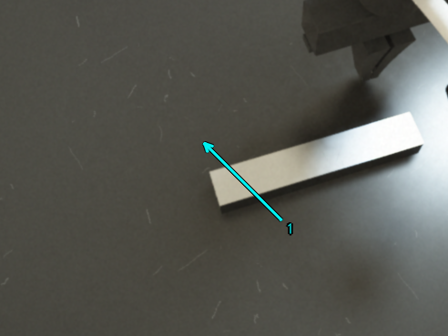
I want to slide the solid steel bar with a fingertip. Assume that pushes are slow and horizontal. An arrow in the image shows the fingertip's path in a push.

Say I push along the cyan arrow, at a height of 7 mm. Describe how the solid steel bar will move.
It slides, and turns clockwise by about 30° (seen from above).
